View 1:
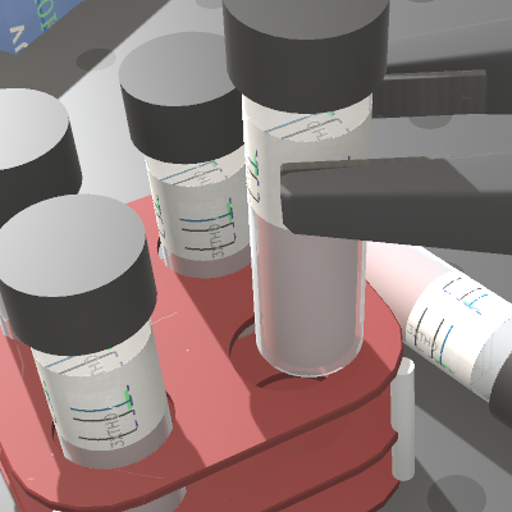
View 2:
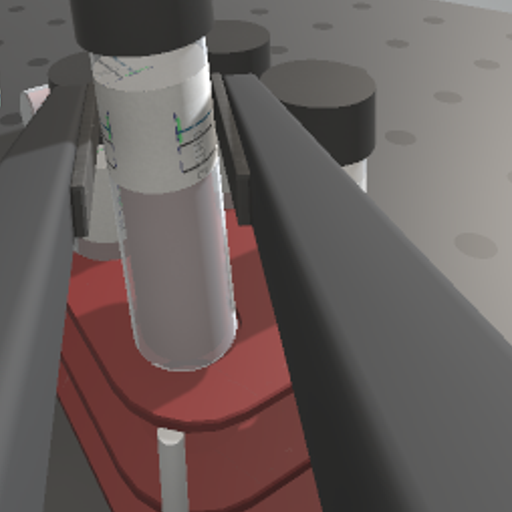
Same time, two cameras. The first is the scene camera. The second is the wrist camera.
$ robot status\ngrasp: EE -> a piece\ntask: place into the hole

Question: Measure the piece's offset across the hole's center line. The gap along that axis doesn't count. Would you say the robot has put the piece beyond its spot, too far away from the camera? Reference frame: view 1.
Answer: No
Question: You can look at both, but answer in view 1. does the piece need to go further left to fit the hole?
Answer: yes
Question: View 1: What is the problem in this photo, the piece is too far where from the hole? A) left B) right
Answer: B
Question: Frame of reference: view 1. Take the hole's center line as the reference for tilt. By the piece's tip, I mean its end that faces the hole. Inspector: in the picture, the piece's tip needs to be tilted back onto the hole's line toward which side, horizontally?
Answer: Right
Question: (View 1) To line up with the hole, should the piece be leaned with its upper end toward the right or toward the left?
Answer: Its upper end should be leaned toward the left.
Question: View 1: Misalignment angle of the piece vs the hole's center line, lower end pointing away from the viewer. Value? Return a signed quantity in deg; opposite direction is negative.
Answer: 4
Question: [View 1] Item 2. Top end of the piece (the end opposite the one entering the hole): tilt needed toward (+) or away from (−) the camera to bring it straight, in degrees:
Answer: -4°
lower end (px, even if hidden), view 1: [309, 338]
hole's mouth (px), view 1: [287, 347]
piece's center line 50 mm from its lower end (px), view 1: [307, 154]
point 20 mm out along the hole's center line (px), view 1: [280, 277]
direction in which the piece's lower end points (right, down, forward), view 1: [-0.02, 0.67, 0.74]
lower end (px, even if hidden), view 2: [185, 329]
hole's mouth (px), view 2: [186, 323]
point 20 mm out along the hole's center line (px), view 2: [181, 242]
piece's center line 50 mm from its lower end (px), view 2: [157, 120]
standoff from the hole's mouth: 2.8 mm
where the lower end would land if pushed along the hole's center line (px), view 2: [186, 340]
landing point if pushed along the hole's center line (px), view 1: [310, 347]
